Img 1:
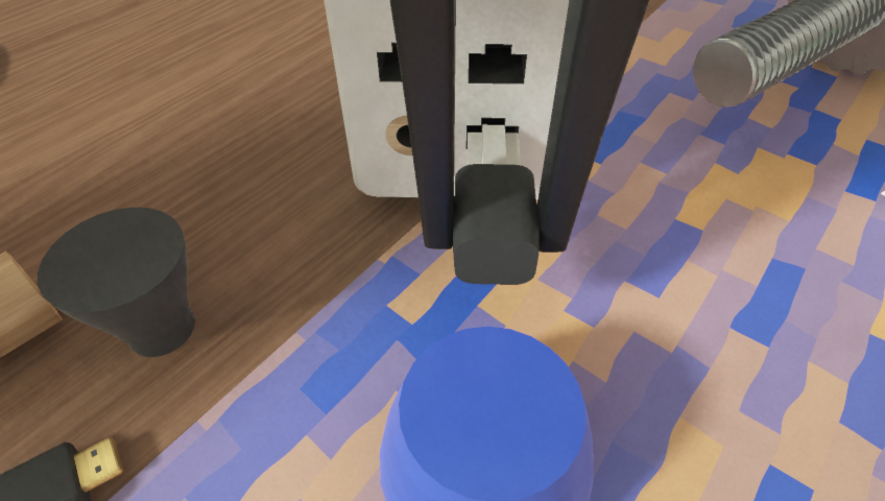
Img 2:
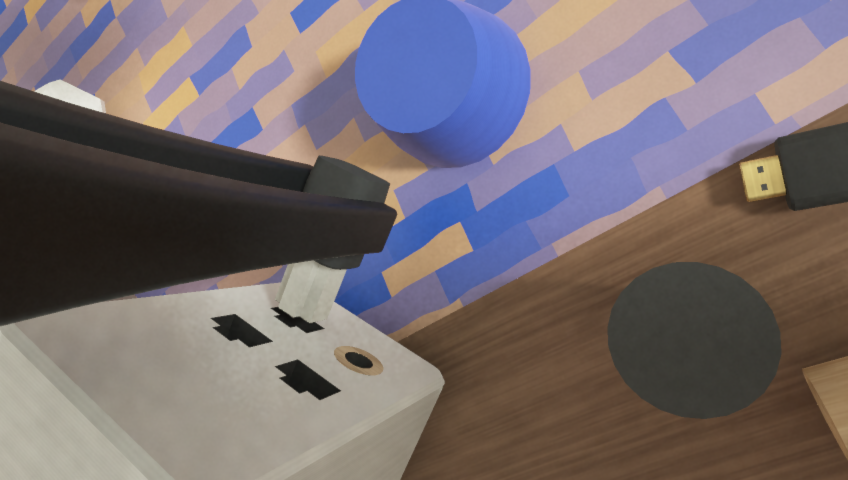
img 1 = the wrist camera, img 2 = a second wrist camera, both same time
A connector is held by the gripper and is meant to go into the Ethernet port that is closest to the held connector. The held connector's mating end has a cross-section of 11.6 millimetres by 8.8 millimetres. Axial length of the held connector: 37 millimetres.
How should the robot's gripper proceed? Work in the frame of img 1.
It's lined up and straight, so slide it straight in.
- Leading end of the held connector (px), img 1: (492, 143)
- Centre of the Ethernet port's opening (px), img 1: (492, 137)
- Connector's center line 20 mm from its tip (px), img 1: (494, 203)
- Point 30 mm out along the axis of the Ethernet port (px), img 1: (494, 230)
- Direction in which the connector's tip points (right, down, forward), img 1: [0.04, -0.75, 0.66]
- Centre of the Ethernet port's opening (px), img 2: (297, 318)
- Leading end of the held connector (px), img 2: (300, 310)
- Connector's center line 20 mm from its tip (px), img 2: (329, 235)
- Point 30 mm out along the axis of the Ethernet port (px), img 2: (342, 205)
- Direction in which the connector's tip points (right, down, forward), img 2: [-0.38, 0.91, 0.19]
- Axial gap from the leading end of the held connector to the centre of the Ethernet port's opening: 2.3 mm
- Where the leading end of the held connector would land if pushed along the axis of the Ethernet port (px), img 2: (297, 318)
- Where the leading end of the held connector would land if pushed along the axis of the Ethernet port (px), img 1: (492, 137)
